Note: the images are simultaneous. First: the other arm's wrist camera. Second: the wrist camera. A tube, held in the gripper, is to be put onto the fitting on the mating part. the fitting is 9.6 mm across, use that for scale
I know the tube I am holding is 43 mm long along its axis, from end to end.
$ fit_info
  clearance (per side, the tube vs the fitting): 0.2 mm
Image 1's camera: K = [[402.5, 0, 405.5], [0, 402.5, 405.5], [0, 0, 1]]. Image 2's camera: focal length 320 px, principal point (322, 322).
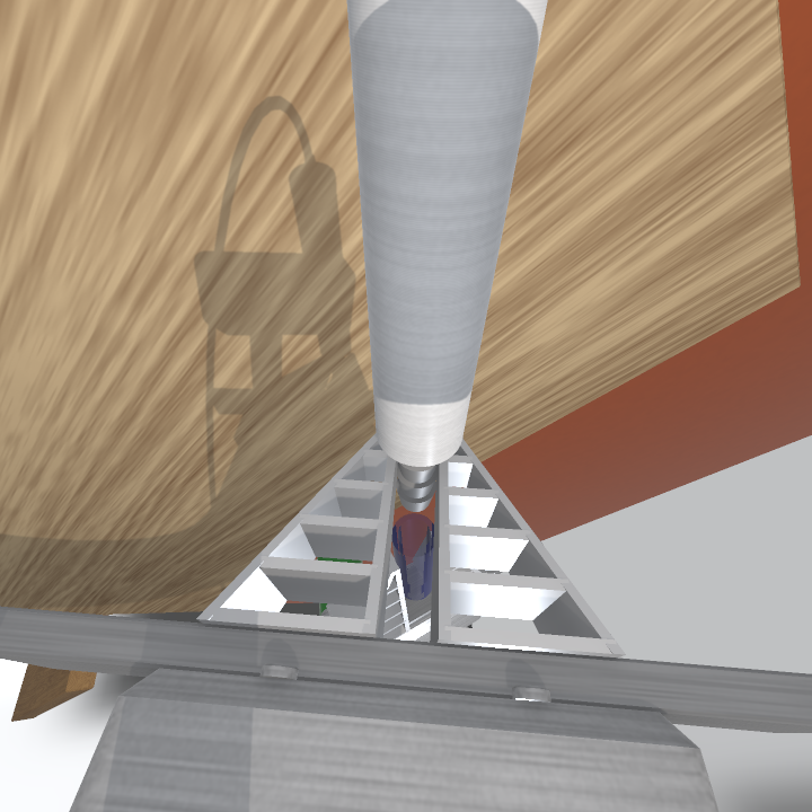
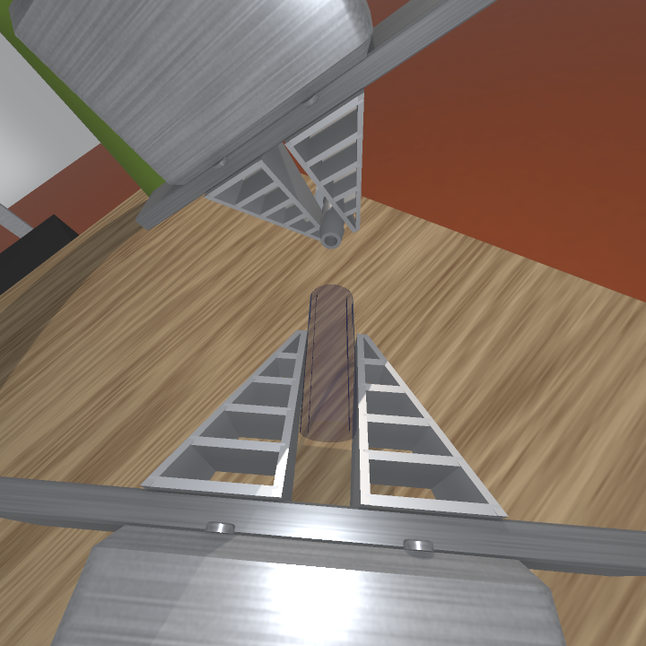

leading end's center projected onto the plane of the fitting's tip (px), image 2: (335, 246)
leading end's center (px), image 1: (414, 534)
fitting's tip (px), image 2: (330, 241)
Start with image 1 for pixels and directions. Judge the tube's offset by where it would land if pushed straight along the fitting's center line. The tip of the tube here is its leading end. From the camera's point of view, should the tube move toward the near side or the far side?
Toward the near side.
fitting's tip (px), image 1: (415, 498)
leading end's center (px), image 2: (331, 299)
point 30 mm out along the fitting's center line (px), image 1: (412, 547)
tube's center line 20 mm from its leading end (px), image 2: (330, 351)
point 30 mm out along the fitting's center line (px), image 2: (325, 301)
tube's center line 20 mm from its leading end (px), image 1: (414, 558)
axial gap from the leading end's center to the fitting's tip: 27 mm
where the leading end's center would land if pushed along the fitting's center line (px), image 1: (417, 488)
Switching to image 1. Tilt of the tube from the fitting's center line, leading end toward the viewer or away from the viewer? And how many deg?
1° toward
